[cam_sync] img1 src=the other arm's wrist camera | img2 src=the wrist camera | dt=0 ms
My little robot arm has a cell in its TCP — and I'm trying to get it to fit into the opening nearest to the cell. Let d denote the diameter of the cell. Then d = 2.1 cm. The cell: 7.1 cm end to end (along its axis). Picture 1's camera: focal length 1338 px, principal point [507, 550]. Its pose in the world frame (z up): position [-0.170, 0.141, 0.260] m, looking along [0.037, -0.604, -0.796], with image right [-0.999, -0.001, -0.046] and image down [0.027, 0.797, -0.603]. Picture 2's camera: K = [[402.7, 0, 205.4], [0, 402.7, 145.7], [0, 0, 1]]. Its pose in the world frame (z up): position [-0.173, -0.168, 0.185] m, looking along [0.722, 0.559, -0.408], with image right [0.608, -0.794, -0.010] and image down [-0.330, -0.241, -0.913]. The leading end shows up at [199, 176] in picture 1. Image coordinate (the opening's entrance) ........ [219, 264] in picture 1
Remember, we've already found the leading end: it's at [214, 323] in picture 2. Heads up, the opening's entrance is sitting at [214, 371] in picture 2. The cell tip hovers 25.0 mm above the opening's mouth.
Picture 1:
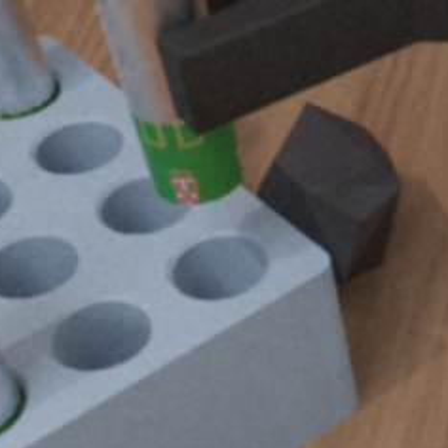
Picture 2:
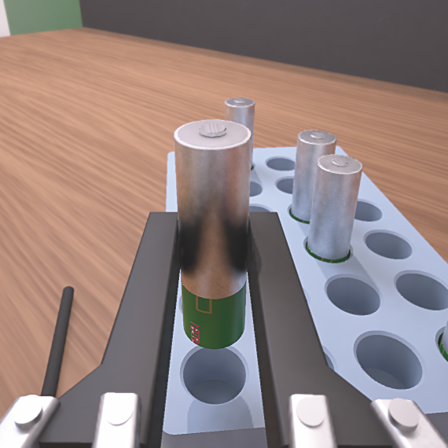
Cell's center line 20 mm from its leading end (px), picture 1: [177, 99]
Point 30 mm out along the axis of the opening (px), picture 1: [189, 159]
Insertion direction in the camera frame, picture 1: [0.05, 0.60, 0.80]
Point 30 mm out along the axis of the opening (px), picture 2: [214, 310]
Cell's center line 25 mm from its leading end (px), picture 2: [213, 264]
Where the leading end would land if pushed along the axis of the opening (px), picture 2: [214, 373]
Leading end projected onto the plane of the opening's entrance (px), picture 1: [223, 262]
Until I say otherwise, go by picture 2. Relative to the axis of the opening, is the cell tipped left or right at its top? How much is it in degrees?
0 deg
